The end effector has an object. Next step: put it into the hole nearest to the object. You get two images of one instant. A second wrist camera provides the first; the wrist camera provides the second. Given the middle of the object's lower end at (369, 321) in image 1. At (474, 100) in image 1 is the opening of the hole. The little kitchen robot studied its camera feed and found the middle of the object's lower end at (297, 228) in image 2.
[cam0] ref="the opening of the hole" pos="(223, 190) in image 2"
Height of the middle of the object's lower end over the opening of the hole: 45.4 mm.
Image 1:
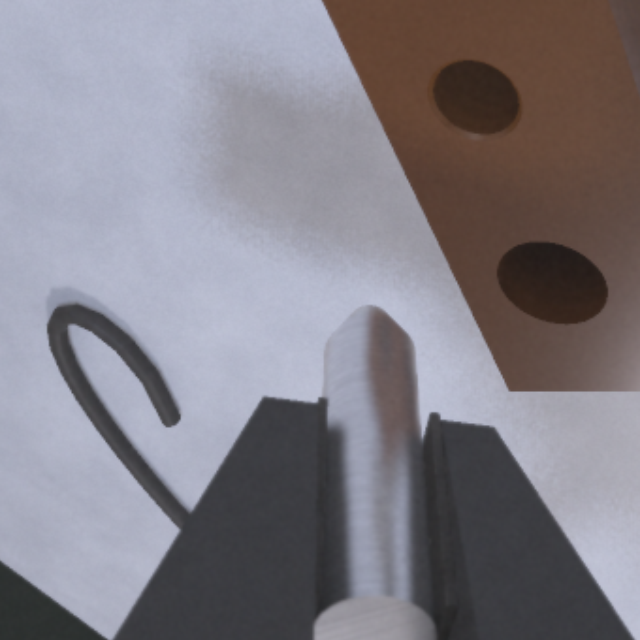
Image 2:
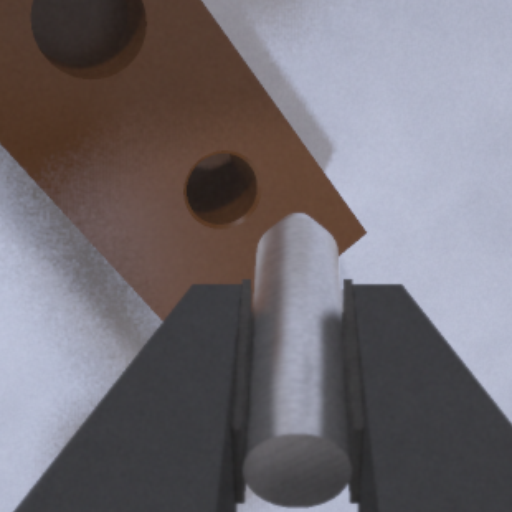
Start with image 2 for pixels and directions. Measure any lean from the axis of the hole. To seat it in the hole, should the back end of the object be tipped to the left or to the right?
right
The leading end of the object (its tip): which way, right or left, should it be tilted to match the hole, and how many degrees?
Left, 18.3°
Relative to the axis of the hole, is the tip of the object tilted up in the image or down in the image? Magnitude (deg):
15.1 degrees up
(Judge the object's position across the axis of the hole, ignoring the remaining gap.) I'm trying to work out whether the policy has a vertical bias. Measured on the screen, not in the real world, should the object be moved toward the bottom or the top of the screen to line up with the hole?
Bottom
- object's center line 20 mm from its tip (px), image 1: (370, 423)
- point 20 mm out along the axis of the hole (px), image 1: (435, 176)
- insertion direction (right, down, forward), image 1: [0.36, -0.62, 0.70]
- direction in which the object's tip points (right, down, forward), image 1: [0.00, -0.50, 0.86]
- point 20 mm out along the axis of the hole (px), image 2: (251, 218)
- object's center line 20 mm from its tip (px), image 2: (297, 308)
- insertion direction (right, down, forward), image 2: [-0.33, -0.35, 0.88]
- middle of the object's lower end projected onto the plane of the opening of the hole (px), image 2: (221, 161)
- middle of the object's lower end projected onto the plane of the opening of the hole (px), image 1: (466, 127)
